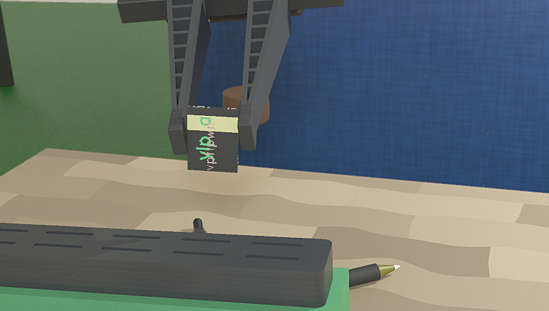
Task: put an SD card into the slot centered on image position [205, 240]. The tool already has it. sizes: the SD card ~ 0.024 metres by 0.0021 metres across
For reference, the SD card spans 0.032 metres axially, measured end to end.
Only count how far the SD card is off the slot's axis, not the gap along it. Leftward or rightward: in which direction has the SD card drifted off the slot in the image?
Rightward
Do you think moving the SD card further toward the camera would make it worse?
No
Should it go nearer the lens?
Yes
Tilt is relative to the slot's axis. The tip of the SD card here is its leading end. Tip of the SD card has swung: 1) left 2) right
1
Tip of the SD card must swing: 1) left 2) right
2
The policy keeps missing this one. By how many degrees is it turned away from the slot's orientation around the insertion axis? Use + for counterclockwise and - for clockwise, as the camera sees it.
8°
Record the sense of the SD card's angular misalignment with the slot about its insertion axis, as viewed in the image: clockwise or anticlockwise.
anticlockwise
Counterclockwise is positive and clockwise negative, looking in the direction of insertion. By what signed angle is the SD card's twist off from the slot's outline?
+8°
